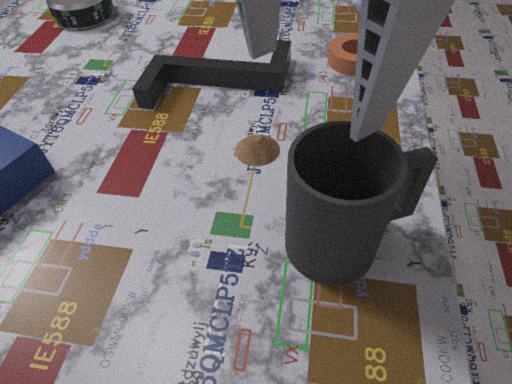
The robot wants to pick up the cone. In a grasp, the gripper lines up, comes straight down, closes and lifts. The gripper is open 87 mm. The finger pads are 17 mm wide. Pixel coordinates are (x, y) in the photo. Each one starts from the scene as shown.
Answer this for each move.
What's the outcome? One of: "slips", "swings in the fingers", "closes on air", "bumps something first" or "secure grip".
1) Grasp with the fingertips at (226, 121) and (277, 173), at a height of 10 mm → slips
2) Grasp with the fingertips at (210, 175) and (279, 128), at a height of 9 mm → slips
